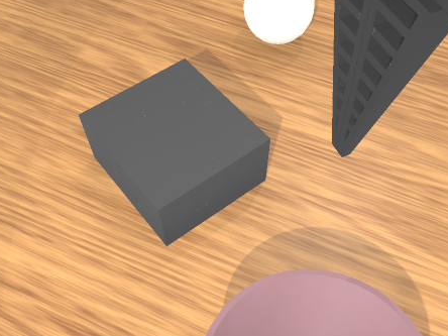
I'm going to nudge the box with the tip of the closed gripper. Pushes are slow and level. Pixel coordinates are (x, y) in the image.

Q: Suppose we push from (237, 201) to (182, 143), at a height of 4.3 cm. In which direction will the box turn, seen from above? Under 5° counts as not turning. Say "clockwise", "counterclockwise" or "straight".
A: straight
